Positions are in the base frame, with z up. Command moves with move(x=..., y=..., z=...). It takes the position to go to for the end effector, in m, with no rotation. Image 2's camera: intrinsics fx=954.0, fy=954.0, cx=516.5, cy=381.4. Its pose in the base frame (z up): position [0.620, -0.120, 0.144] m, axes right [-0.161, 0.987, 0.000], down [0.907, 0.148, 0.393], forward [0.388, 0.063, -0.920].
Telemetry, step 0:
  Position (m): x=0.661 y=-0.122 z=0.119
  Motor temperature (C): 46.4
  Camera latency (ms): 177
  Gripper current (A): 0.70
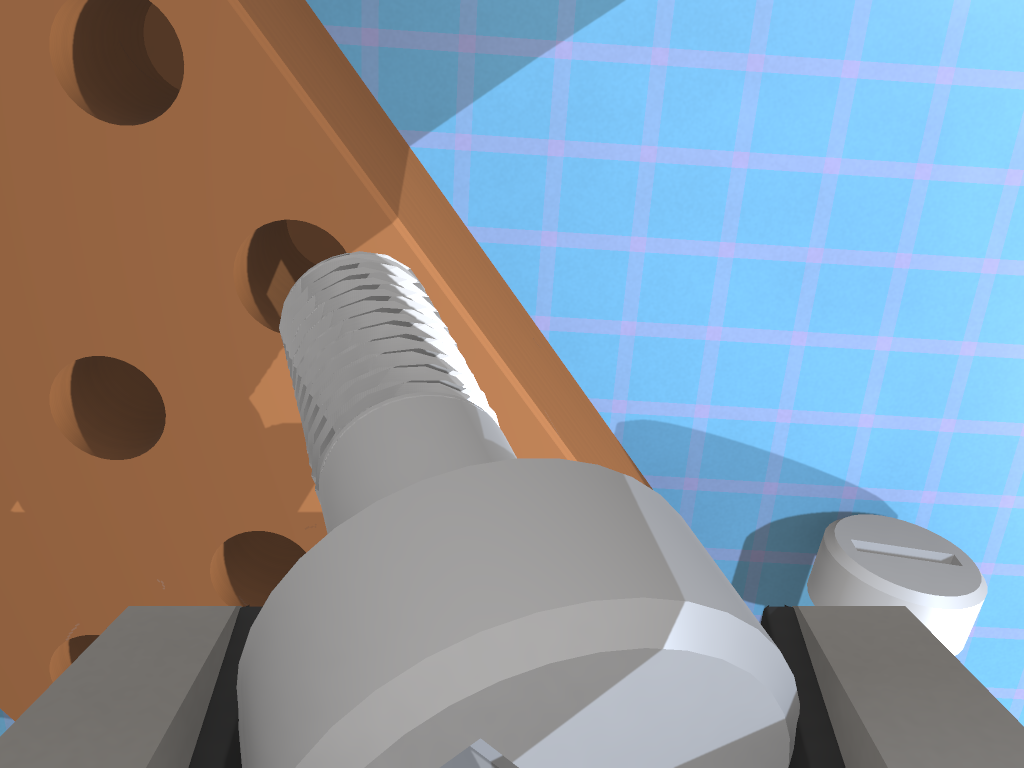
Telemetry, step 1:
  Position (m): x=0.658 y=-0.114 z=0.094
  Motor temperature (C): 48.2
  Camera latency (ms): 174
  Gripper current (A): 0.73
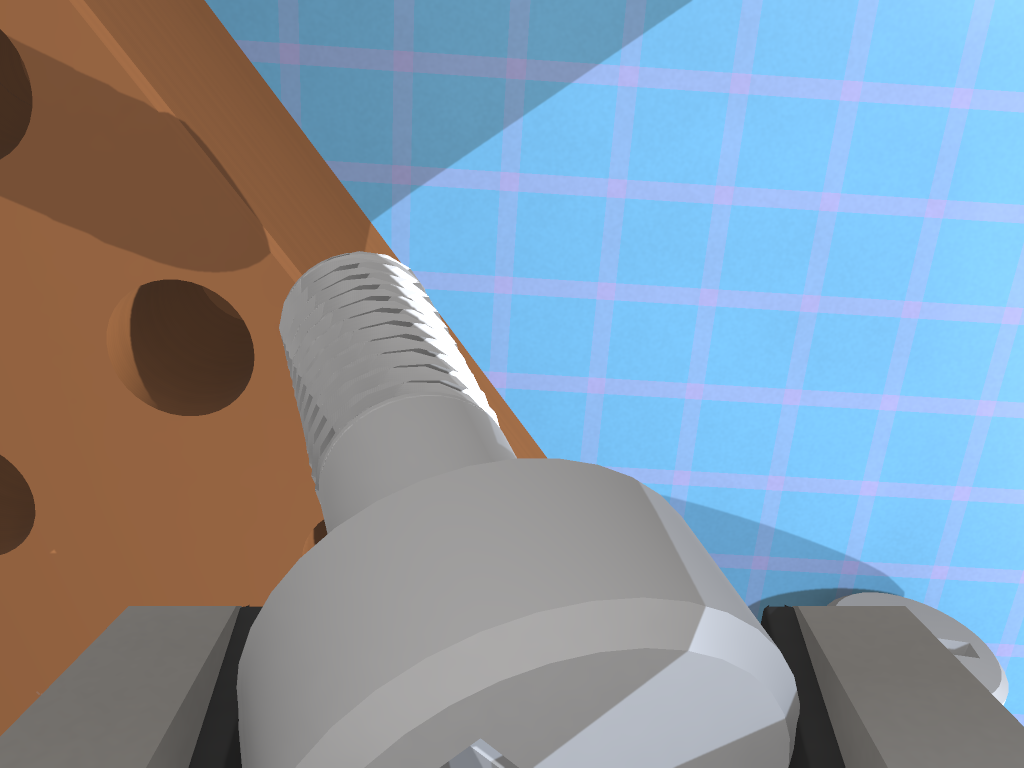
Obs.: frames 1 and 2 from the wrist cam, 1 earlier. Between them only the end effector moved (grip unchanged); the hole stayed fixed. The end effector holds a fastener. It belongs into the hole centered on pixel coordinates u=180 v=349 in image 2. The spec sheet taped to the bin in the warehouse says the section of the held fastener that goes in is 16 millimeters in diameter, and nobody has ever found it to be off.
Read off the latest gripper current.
0.73 A

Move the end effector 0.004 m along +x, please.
move(x=0.662, y=-0.114, z=0.094)

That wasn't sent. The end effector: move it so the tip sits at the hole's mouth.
move(x=0.669, y=-0.135, z=0.083)
